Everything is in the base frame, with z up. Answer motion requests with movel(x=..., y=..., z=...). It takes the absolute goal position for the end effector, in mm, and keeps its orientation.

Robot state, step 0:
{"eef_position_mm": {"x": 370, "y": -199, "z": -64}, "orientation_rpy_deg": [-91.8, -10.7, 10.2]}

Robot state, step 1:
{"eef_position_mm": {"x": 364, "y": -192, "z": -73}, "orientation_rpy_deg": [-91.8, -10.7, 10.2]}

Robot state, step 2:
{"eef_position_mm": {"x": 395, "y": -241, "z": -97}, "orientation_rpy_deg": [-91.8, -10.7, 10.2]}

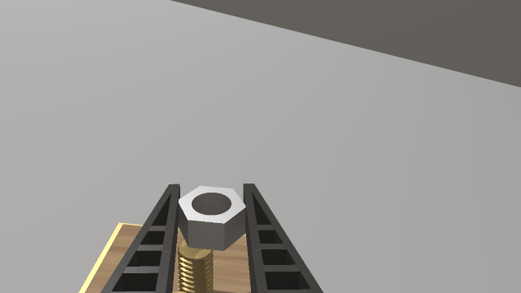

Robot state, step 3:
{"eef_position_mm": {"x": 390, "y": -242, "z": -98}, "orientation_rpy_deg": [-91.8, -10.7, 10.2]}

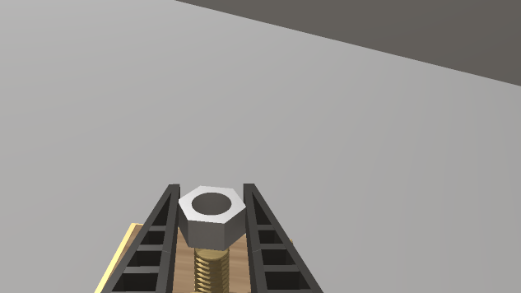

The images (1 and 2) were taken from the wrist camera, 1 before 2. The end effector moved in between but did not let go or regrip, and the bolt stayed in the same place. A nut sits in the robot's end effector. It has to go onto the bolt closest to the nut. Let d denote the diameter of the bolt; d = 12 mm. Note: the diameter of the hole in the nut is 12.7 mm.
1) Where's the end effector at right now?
{"x": 390, "y": -242, "z": -98}
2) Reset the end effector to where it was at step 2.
movel(x=395, y=-241, z=-97)
